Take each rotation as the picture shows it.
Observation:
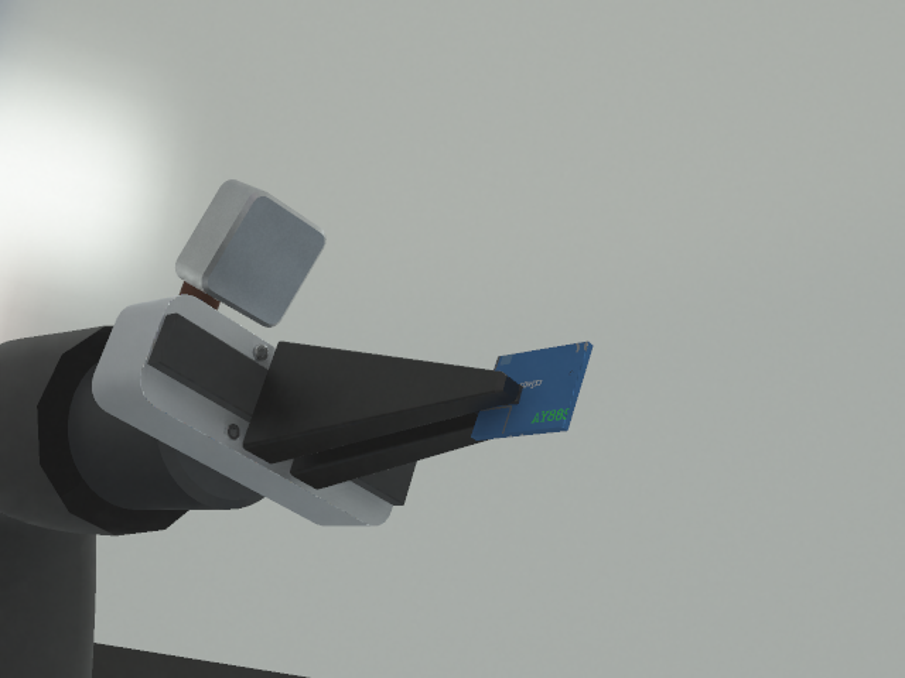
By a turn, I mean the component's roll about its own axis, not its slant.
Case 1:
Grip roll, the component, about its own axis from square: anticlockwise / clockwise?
Clockwise
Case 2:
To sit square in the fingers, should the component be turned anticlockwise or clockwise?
Anticlockwise
